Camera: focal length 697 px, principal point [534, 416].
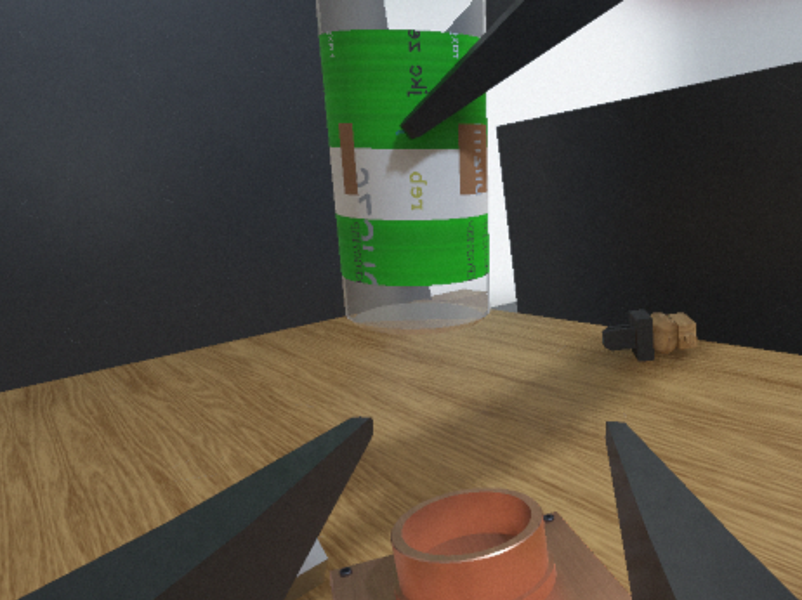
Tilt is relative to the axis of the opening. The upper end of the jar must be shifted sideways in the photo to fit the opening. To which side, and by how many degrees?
Left, 6°
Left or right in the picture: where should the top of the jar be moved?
Left
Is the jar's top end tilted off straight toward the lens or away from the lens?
Toward the lens, 4 degrees.
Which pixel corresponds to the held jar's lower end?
[419, 317]
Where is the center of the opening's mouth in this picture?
[466, 520]
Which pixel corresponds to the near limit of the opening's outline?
[472, 552]
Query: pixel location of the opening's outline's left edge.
[401, 532]
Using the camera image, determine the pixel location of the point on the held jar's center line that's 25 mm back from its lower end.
[414, 225]
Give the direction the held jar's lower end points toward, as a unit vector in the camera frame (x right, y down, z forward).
[-0.01, 0.92, 0.38]
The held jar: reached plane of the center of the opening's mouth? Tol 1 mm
no
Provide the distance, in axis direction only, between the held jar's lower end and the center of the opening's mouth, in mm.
66.9
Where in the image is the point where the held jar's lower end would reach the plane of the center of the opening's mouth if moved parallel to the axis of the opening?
[454, 527]
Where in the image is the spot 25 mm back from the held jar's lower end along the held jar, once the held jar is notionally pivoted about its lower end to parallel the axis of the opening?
[404, 225]
